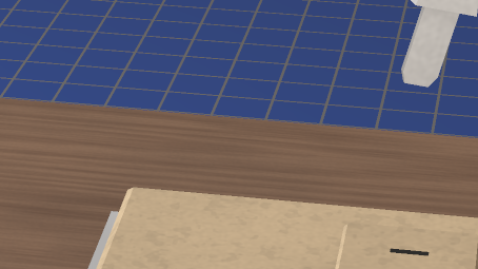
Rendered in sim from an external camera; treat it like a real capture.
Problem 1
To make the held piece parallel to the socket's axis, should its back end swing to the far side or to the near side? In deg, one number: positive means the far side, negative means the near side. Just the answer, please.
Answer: -8.0

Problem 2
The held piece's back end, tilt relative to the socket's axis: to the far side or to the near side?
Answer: far side

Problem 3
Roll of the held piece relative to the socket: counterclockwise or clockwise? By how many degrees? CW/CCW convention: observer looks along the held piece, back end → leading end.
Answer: counterclockwise, 21.9°

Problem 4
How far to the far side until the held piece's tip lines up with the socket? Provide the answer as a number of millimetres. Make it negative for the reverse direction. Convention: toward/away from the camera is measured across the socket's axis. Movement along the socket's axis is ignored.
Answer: -1.5

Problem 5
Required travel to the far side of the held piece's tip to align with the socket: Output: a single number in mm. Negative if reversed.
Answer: -1.5

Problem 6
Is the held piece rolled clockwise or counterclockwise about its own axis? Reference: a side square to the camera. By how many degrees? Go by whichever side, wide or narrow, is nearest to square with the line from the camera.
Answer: counterclockwise, 24.8°

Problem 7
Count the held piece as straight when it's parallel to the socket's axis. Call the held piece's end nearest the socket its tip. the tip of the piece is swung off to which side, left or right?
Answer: left

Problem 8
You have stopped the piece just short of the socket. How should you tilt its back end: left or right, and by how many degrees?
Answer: Left, 13.2°

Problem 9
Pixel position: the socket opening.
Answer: (409, 252)

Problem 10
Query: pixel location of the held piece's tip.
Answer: (415, 84)

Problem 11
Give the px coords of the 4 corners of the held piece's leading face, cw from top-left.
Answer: (403, 81), (426, 85), (428, 87), (404, 83)

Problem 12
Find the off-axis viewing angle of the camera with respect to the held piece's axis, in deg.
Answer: 73.8°

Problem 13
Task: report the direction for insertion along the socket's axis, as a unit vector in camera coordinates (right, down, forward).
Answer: [0.02, 0.86, 0.51]

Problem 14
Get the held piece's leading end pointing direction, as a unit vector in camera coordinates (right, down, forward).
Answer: [-0.23, 0.88, 0.42]

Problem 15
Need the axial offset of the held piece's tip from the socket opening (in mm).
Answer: 18.9 mm

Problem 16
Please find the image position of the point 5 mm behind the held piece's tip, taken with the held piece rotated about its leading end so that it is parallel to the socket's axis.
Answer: (419, 39)

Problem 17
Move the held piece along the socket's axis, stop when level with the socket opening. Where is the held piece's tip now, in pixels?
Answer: (402, 244)
